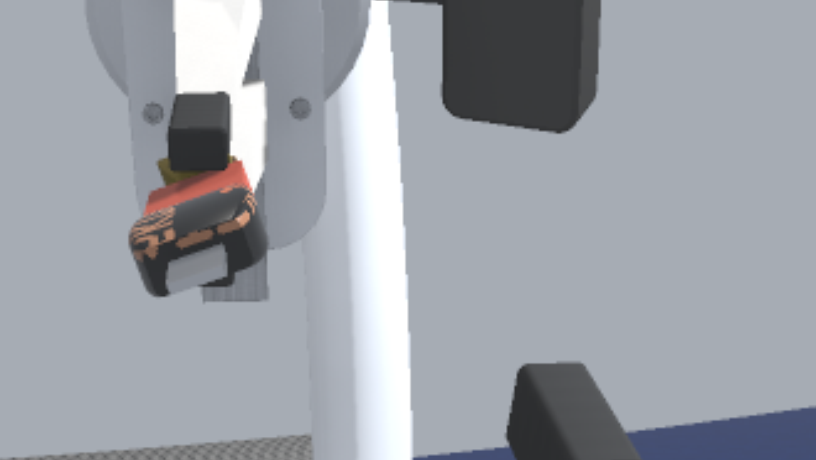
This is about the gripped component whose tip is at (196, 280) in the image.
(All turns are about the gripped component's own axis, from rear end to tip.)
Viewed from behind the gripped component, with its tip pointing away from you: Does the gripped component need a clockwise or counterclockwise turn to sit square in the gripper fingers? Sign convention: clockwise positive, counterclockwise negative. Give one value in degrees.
-17
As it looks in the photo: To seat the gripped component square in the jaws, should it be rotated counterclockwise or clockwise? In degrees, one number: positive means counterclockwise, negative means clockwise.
-17
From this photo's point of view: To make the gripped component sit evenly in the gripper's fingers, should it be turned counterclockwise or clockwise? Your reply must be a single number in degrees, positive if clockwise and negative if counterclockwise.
17
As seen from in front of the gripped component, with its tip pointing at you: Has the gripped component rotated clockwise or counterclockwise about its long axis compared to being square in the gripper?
Counterclockwise
